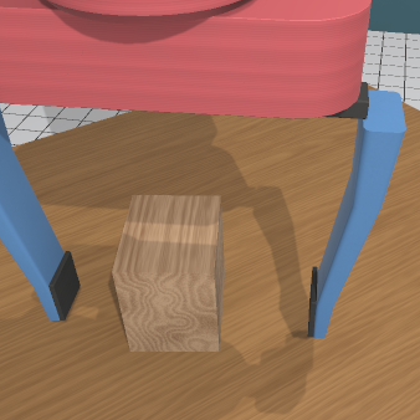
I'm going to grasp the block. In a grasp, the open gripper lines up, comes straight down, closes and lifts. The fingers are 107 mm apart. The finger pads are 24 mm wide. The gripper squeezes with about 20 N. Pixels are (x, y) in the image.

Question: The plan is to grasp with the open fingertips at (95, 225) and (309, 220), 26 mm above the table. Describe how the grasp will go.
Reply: It slips out as the fingers close.
